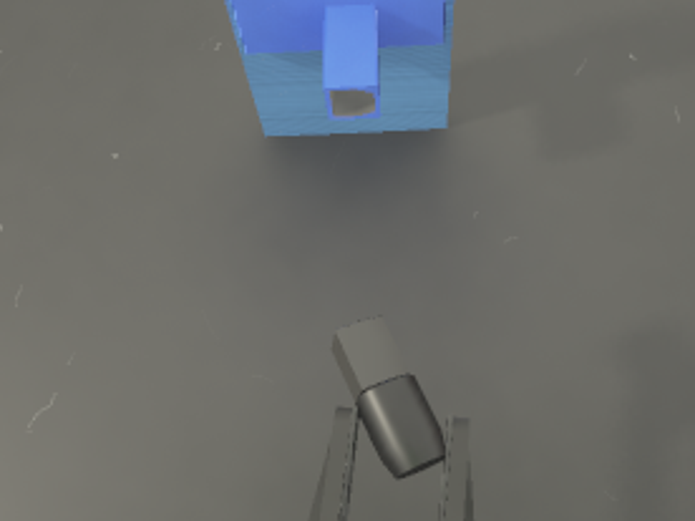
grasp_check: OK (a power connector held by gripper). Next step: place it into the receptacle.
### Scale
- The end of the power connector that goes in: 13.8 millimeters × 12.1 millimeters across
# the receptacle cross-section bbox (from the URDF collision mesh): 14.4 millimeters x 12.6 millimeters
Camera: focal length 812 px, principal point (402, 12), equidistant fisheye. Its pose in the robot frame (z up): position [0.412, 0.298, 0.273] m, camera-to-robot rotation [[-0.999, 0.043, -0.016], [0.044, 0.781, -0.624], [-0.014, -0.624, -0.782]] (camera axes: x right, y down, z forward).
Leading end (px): (356, 331)
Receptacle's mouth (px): (353, 103)
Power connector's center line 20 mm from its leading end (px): (391, 404)
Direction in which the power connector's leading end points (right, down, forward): [-0.42, -0.70, 0.58]
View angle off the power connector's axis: 73°
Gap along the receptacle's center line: 70.0 mm
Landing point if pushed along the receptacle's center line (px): (350, 87)
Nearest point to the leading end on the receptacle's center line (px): (359, 340)
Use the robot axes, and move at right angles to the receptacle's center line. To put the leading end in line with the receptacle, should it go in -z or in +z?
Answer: -z
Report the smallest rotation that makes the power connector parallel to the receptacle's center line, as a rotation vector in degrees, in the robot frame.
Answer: [-1, 0, -22]
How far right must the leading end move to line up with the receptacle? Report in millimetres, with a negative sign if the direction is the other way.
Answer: +0.8
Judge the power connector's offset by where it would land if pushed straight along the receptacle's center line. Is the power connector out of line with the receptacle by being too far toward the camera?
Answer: Yes
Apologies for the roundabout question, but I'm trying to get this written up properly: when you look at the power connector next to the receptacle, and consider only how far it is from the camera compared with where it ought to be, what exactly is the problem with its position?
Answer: It's too close to the camera
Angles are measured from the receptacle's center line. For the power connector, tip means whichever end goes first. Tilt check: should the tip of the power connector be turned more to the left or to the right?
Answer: right
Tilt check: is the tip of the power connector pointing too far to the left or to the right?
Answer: left
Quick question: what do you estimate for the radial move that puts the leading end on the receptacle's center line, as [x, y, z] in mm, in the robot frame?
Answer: [-0.3, 0.0, -8.5]
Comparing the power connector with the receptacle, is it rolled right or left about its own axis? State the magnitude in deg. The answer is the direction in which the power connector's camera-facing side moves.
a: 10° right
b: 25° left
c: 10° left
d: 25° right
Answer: a
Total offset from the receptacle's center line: 8.6 mm
